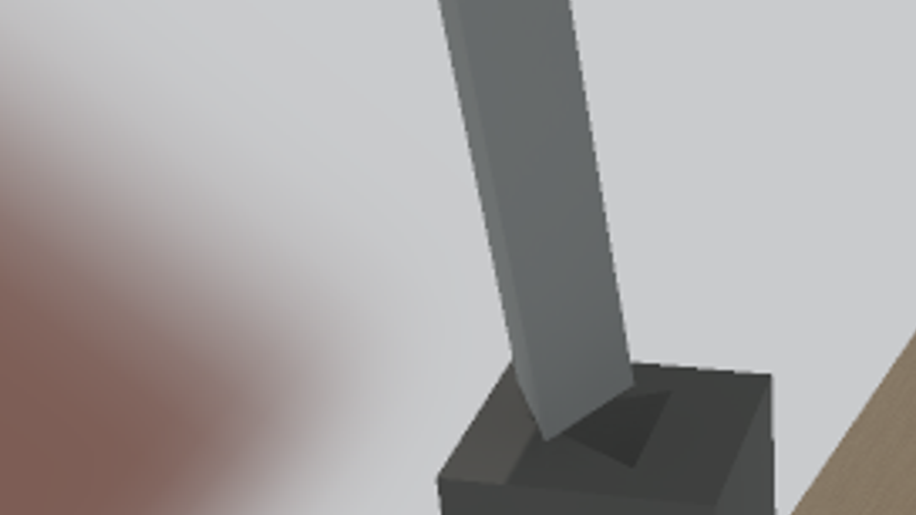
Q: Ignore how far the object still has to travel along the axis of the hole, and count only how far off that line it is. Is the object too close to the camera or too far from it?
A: Too far
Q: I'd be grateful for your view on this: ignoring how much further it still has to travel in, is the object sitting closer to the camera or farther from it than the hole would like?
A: farther
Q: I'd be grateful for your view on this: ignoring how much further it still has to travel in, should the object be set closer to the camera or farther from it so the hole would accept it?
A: closer
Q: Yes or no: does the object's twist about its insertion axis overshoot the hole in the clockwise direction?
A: Yes
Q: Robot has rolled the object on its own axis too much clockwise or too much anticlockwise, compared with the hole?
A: clockwise
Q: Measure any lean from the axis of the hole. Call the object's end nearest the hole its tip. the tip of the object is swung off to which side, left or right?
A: right
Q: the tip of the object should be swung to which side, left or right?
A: left
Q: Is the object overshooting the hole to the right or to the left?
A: left
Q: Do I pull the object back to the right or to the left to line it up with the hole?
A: right
